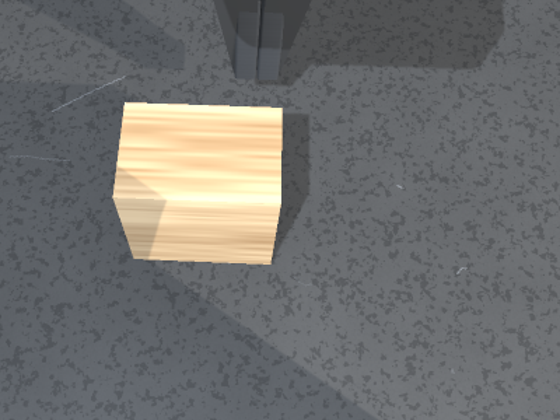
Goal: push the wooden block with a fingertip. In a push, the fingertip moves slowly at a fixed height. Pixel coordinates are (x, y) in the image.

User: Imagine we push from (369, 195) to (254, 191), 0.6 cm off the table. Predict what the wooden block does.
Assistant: It slides, and turns counterclockwise by about 5° (seen from above).
